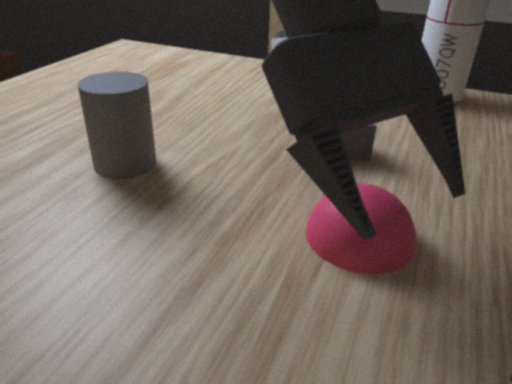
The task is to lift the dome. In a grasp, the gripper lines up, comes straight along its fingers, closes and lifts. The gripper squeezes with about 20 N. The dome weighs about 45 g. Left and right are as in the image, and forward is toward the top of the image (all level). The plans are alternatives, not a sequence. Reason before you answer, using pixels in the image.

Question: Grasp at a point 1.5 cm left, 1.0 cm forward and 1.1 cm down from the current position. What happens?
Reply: Open fingertips: [337, 241] and [420, 203]
Their height above the table: 2.0 cm
Way in: clear.
The fingers overlap it by 2.1 cm from their tips.
They meet a corner or a slope.
That's too steep for friction to hold.
Answer: It slips out of the fingers as they lift.

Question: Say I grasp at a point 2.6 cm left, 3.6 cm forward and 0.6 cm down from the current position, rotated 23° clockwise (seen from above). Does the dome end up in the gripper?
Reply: Open fingertips: [302, 193] and [406, 184]
Their height above the table: 2.5 cm
Way in: clear.
The fingers overlap it by 0.4 cm from their tips.
They meet a corner or a slope.
That's too steep for friction to hold.
Answer: No

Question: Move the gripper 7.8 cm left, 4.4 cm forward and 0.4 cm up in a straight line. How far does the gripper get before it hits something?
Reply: Path of the gripper's tip: [418, 215] to [270, 165]
Height above the table: 3.1 cm to 3.5 cm
Nothing is in the way.
Answer: All the way
